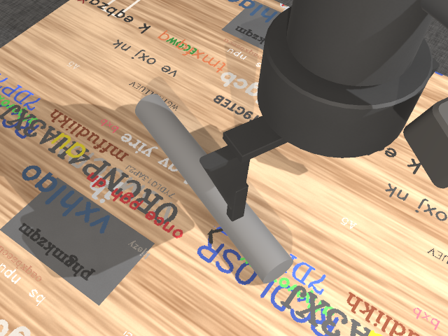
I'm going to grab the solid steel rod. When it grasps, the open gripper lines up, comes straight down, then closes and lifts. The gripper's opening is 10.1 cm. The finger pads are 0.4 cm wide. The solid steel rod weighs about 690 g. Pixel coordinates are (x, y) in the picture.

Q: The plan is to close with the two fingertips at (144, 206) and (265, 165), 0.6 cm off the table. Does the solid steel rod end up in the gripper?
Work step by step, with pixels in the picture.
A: Way in: clear.
The fingers overlap it by 1.9 cm from their tips.
Width at the pads: 2.5 cm
Once gripped, the pads press on it about 10° from head-on.
Weight: about 690 g
Center of mass: (206, 180), 0.0 cm horizontally from the middle of where it's gripped
The pads can hold that.
Answer: Yes
